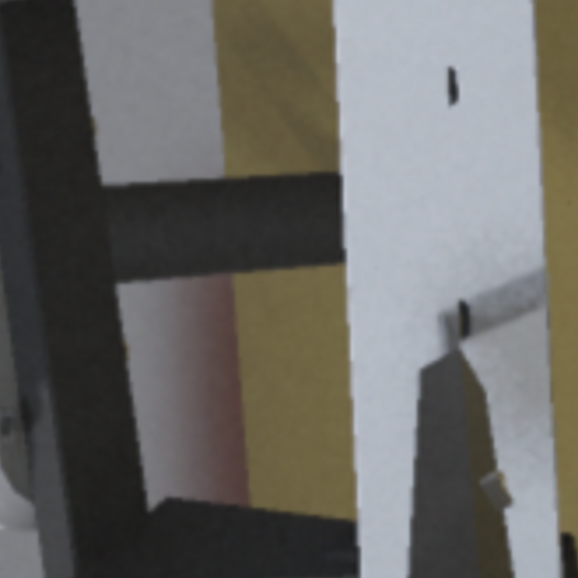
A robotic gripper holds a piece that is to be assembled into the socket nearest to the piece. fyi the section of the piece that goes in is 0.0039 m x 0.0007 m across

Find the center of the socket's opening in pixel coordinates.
(464, 319)
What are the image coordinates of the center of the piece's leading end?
(449, 327)
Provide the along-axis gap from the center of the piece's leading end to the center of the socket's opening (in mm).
0.2 mm
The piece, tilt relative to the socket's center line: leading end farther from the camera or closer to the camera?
Closer
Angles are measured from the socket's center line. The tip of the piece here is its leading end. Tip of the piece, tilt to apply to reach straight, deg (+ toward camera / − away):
-3°
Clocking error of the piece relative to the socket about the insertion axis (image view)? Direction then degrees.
CCW 27 deg
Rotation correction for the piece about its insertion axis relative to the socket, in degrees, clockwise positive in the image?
+27
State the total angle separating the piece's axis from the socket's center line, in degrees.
3°
